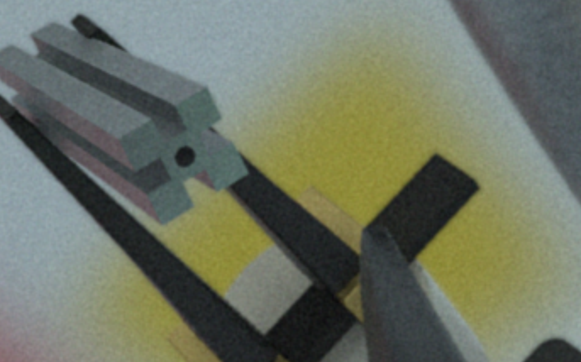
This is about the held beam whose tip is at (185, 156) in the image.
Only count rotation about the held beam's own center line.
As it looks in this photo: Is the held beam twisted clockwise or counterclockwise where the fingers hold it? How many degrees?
18° clockwise
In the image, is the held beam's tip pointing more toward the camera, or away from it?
toward
